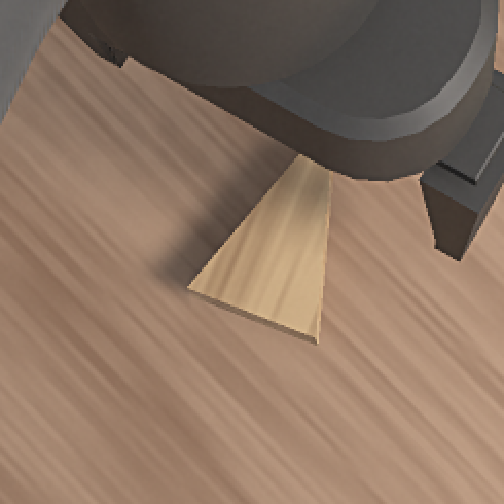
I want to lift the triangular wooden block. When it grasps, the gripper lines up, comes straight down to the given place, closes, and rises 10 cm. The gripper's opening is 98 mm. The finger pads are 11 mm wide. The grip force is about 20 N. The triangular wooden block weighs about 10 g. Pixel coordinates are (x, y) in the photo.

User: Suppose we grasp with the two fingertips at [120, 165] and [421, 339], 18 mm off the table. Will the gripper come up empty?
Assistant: Yes.
